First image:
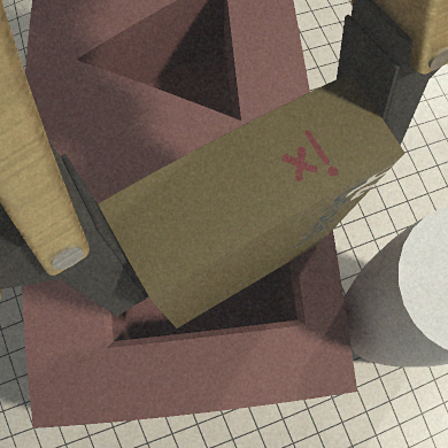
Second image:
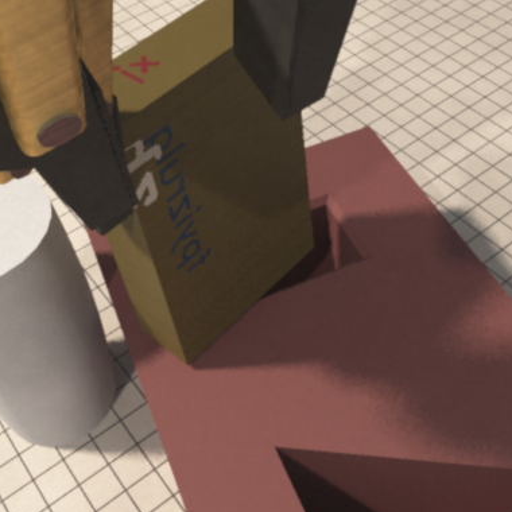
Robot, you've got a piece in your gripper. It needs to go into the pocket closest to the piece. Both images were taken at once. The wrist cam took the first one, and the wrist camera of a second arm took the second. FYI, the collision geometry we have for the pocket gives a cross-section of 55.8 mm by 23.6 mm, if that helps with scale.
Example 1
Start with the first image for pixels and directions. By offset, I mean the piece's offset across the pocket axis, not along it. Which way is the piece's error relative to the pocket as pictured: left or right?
Right
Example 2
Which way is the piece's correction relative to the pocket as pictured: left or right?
Left
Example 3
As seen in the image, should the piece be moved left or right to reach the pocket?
Left
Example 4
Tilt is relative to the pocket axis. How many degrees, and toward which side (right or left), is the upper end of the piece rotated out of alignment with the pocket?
2° to the right
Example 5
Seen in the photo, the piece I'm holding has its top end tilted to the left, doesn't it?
No
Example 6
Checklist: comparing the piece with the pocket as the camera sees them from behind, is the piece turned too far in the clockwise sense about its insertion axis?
No
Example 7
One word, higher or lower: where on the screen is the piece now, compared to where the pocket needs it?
higher
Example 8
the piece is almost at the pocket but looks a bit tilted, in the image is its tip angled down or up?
its tip is angled up.
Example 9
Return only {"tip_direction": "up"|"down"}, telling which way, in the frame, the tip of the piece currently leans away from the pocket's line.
{"tip_direction": "up"}
